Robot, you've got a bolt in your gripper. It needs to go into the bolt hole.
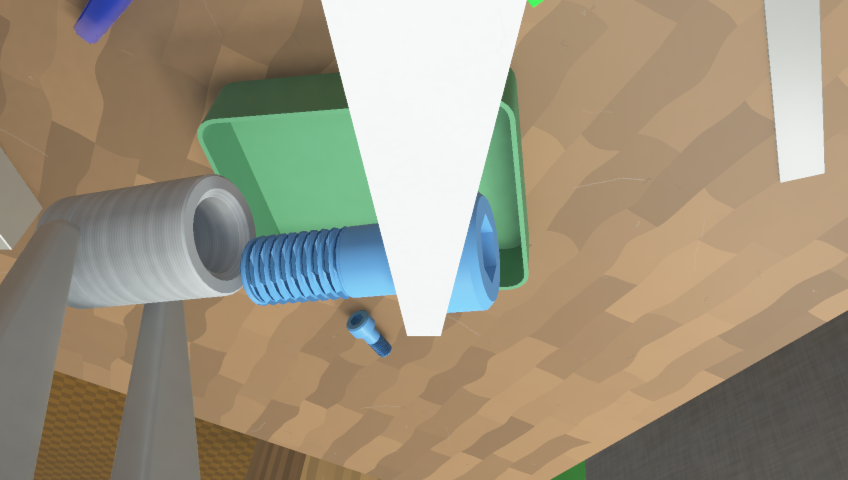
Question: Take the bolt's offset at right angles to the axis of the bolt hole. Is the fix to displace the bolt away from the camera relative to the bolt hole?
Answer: No
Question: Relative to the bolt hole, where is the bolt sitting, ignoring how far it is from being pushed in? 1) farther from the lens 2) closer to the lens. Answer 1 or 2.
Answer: 1
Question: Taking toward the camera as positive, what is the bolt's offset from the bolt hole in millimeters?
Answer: -6.7 mm
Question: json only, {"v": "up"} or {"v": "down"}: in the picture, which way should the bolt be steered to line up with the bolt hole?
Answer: {"v": "up"}
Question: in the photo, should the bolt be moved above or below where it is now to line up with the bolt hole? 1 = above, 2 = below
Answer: 1
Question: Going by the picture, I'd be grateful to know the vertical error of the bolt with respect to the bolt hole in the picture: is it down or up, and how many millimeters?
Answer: Down, 6.7 mm
